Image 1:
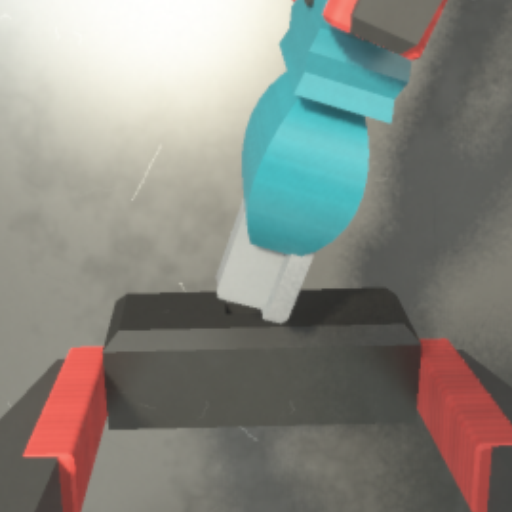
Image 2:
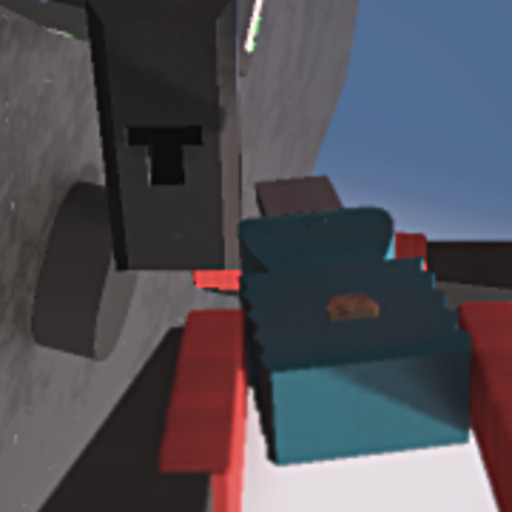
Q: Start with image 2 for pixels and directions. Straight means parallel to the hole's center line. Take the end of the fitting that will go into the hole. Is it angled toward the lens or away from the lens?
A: Away from the lens

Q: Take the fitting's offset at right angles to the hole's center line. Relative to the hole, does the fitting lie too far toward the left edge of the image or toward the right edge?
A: It lies too far toward the right edge.

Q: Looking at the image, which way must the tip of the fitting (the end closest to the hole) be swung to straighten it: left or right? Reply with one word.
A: right

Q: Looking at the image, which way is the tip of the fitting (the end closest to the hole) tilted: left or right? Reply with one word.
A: left

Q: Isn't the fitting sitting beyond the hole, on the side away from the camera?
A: Yes

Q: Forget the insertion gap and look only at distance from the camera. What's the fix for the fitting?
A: Move it toward the camera.

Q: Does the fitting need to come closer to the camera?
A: Yes.
